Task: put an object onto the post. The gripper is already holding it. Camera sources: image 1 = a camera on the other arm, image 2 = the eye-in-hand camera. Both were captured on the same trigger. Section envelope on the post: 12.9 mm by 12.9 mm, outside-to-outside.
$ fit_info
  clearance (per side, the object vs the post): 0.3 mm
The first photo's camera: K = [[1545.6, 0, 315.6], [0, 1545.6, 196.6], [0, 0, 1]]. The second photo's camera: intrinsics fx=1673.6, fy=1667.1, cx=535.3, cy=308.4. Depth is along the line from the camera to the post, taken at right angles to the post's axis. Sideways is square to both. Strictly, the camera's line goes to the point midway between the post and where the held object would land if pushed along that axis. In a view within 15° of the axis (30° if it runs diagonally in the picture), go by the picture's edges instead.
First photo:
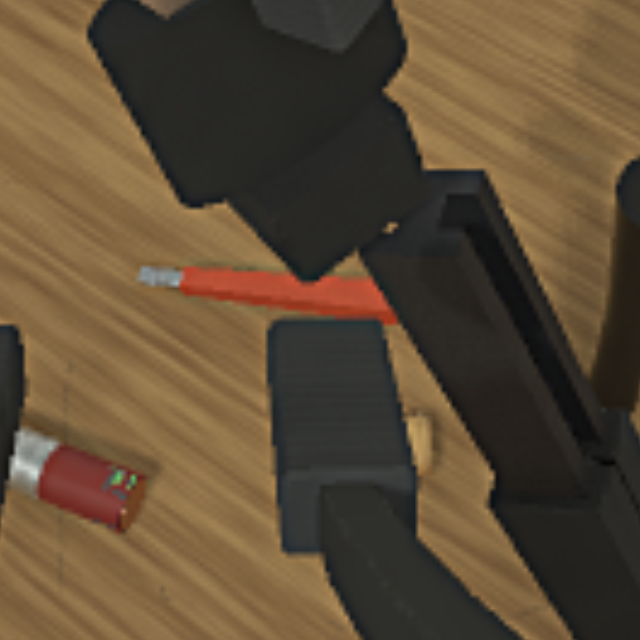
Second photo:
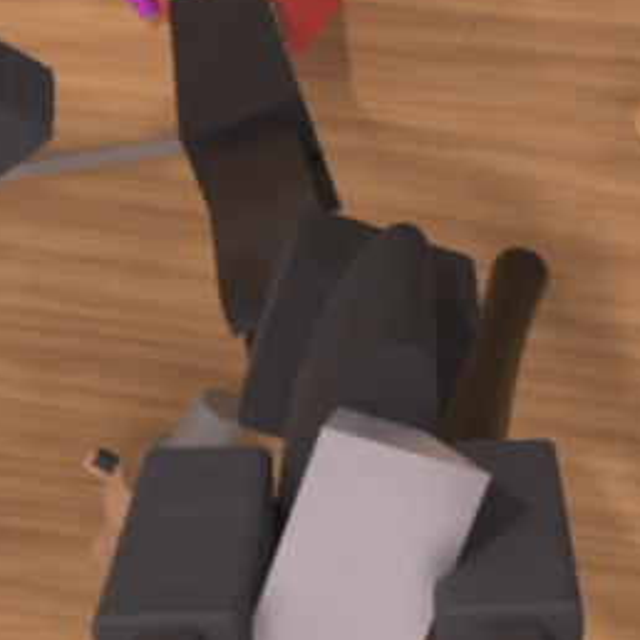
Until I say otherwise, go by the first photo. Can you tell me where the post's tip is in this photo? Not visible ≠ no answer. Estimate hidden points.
x=420, y=211

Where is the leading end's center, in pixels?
x=326, y=194

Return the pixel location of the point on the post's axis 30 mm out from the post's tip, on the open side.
x=325, y=40

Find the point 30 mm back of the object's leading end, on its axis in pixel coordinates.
x=251, y=20

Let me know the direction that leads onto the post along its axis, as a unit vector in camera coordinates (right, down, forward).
[0.38, 0.61, 0.70]

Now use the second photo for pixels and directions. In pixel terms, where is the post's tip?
x=299, y=339

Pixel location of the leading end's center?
x=361, y=311

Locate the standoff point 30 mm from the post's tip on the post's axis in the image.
x=328, y=466

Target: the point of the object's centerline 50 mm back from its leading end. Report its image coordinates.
x=343, y=578

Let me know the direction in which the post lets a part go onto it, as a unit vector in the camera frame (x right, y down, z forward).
[-0.21, -0.37, 0.90]

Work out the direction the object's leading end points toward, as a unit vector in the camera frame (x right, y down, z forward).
[-0.07, -0.39, 0.92]

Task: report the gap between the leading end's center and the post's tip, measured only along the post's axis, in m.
0.0092 m

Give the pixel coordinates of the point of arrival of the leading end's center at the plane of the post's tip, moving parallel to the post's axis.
x=351, y=278

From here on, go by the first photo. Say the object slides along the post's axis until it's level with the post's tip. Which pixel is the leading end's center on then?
x=355, y=240

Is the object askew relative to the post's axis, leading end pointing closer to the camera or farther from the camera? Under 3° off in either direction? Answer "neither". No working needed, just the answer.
farther

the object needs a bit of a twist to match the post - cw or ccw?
ccw

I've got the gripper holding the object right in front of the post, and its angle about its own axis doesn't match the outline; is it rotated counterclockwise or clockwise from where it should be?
It's rotated 37° clockwise from where it should be.

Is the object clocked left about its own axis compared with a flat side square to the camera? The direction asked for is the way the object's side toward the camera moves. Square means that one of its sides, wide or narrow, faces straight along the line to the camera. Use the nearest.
no

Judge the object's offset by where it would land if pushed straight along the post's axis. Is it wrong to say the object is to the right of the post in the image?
Yes

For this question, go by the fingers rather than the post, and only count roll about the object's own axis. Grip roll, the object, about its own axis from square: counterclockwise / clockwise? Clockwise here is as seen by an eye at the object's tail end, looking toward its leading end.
clockwise

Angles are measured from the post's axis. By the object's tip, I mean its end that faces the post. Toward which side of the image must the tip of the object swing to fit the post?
Right

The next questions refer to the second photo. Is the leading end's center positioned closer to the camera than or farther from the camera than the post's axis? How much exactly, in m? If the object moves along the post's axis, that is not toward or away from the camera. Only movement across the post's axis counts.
closer, 0.0052 m

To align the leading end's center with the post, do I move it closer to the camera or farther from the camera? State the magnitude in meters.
farther, 0.0052 m
